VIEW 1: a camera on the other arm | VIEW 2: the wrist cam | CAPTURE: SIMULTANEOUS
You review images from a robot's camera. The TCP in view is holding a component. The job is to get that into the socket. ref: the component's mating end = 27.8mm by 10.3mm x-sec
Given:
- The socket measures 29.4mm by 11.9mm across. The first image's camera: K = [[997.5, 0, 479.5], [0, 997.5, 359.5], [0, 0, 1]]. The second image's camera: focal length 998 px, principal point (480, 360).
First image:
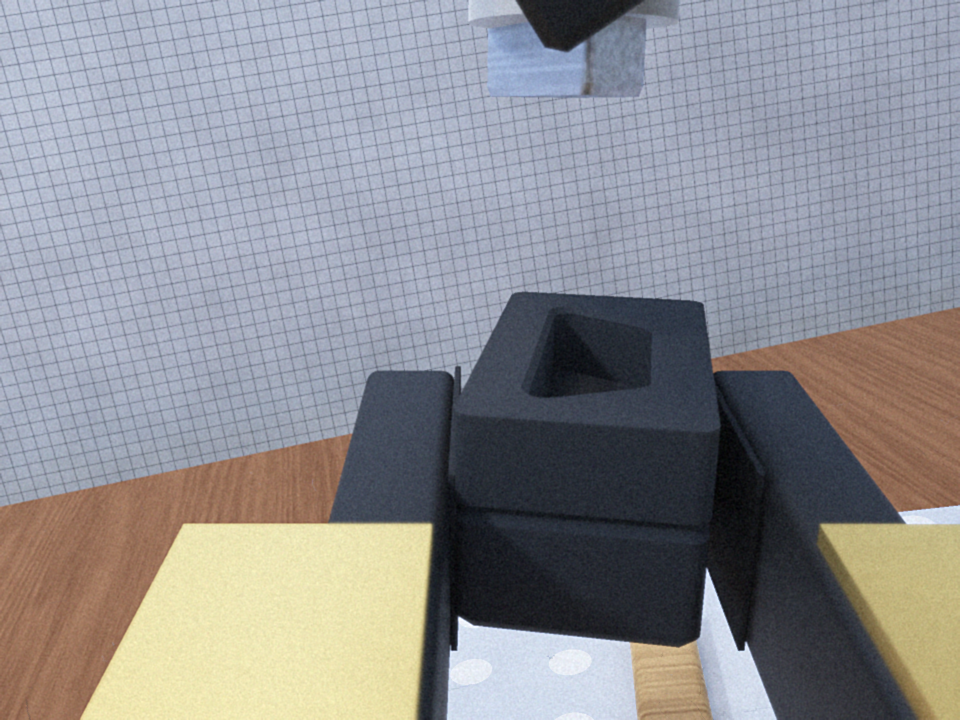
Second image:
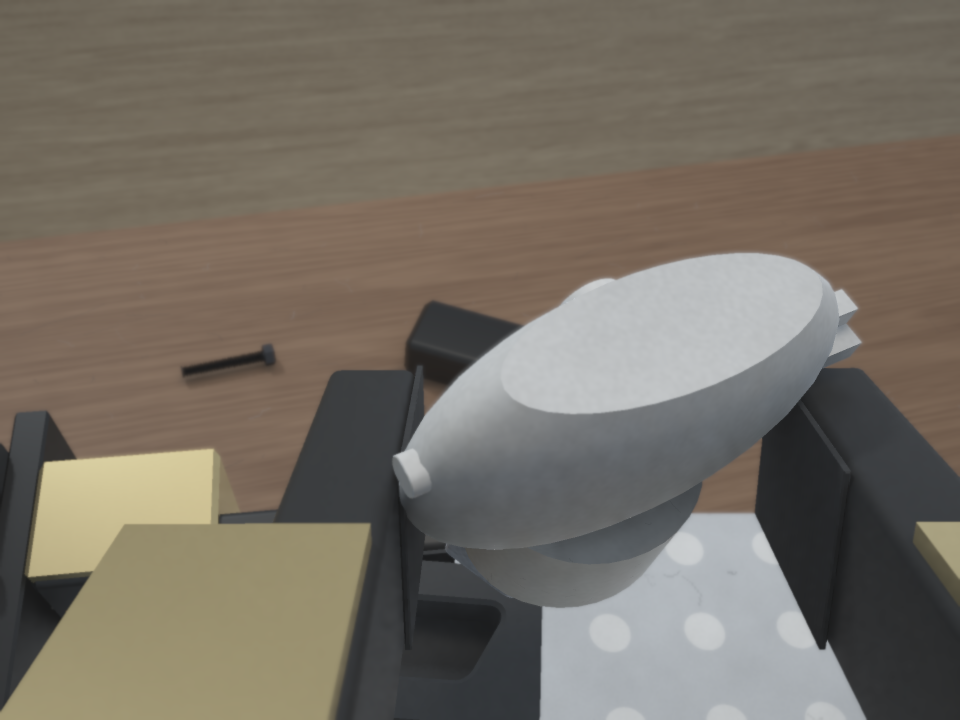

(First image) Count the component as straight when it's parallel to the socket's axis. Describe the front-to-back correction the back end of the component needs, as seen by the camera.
Leaning toward the camera
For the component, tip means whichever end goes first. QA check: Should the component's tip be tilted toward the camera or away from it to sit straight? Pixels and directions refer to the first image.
The tip should be tilted 6° away from the camera.
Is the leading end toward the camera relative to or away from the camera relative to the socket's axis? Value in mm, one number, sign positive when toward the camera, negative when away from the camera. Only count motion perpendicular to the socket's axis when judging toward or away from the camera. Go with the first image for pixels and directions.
-19
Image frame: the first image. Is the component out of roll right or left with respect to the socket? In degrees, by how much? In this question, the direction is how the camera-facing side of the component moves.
31 degrees right
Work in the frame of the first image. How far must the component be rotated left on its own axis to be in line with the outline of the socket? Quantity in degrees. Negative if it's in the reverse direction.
31
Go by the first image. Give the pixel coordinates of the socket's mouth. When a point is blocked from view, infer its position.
(597, 348)
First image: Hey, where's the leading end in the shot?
(568, 96)
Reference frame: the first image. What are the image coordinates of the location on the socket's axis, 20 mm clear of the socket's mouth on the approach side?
(605, 164)
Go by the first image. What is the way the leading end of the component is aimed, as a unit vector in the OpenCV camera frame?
[-0.02, 0.97, 0.24]
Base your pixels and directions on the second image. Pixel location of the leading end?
(549, 542)
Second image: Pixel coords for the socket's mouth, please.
(403, 635)
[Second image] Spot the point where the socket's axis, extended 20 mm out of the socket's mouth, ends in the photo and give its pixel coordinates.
(405, 585)
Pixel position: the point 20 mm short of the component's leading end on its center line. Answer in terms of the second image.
(589, 473)
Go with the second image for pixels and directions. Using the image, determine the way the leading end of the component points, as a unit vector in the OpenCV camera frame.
[-0.17, 0.55, 0.81]
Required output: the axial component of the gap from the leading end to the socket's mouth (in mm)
25
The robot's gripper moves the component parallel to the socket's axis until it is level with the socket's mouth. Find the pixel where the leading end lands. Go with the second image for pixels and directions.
(529, 608)
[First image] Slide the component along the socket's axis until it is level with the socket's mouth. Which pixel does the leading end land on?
(561, 298)
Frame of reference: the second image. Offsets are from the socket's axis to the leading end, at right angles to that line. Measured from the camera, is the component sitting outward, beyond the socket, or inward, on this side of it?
Outward
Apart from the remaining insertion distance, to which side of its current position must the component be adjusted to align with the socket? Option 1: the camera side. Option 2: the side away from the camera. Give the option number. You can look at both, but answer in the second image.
1
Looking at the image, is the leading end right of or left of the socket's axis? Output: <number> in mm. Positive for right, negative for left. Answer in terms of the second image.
18
